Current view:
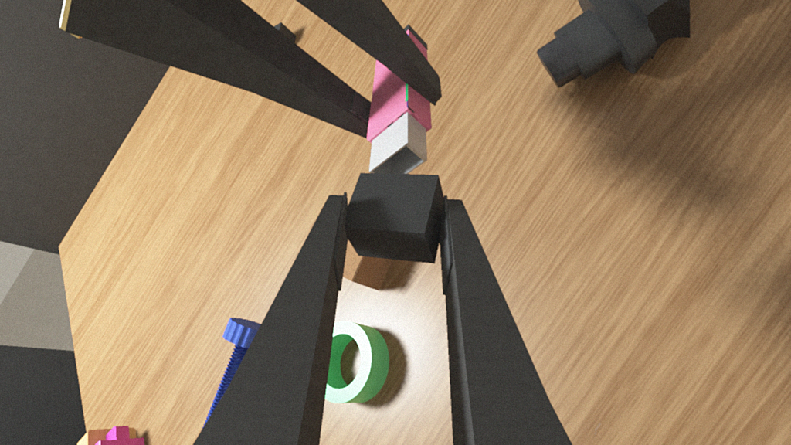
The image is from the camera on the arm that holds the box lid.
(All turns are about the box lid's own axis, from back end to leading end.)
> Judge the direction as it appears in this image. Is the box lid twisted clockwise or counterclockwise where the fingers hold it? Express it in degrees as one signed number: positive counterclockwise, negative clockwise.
15.8
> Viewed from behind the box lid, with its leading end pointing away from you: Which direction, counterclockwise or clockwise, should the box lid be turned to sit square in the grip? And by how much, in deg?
15.8° clockwise
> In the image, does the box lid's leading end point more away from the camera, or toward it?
away
